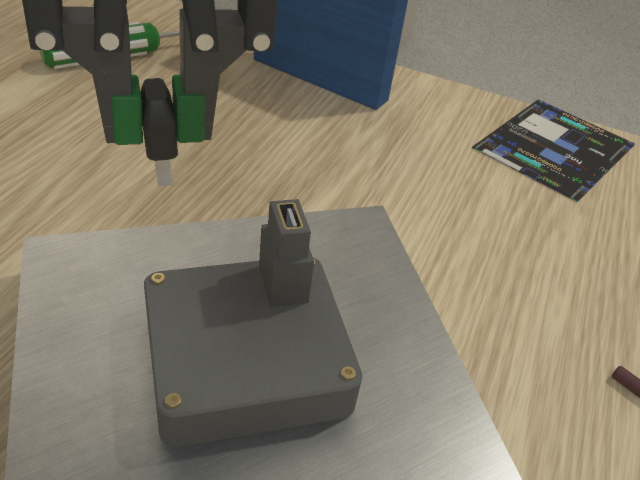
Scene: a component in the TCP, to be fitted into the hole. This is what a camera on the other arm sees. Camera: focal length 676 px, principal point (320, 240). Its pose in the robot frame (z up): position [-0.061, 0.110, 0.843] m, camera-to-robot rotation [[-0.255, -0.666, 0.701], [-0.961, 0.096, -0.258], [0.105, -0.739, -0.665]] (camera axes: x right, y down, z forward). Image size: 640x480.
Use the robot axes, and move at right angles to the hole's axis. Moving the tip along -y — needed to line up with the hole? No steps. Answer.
Yes
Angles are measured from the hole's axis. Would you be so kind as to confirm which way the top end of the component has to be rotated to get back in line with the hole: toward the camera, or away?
Away
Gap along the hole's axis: 25.3 mm
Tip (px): (163, 174)
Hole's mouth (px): (289, 215)
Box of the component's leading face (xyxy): [154, 161, 172, 187]
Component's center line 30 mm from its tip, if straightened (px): (158, 88)
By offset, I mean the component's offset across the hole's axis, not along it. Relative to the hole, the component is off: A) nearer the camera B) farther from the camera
A
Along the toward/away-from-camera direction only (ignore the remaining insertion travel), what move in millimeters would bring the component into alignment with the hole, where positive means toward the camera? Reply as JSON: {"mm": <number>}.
{"mm": -11.7}
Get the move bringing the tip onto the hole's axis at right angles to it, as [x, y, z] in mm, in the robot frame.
[4.2, -43.2, 0.0]
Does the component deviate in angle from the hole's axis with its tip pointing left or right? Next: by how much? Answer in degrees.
Right, 1 degree
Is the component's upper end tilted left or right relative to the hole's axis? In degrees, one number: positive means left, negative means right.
1
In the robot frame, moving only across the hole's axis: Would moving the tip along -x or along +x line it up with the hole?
+x
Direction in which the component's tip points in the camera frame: [-0.08, 0.72, 0.69]
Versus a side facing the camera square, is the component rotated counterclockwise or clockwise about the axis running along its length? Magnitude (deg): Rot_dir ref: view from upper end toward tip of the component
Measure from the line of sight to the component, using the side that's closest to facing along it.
Counterclockwise, 2 degrees
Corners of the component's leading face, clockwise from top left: (154, 163), (168, 161), (172, 185), (157, 187)
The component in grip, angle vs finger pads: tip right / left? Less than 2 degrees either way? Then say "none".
Right
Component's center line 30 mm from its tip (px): (155, 89)
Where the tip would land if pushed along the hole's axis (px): (167, 234)
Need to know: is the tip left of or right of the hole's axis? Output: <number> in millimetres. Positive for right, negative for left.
-41.9
